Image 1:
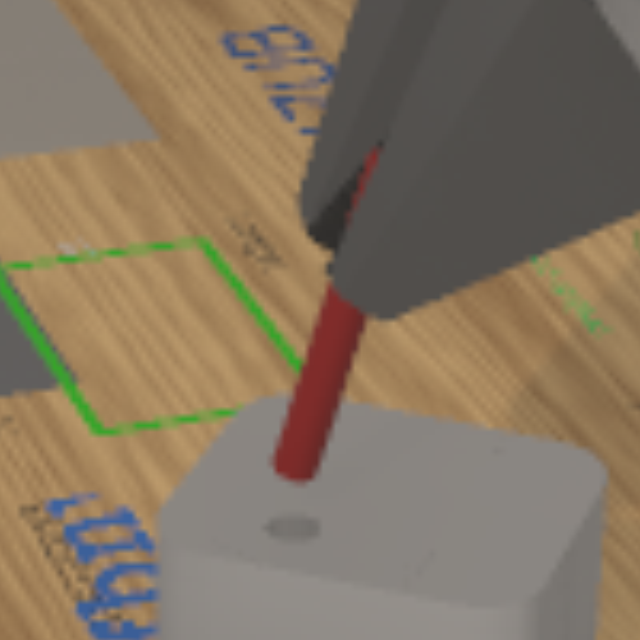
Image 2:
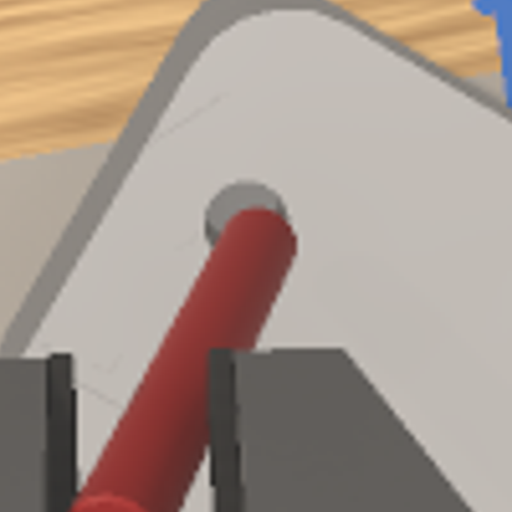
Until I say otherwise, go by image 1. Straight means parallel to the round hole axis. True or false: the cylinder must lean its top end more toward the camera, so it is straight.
False
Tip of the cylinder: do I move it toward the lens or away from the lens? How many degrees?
Toward the lens, 11°
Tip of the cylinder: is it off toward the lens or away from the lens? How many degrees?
Away from the lens, 11°
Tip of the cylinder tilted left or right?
Left
